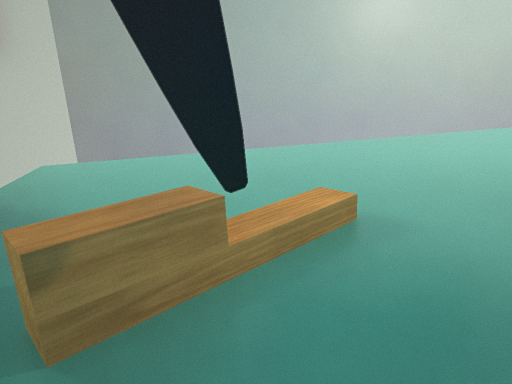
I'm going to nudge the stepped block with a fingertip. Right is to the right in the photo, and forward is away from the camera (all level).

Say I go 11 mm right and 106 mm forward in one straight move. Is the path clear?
Yes
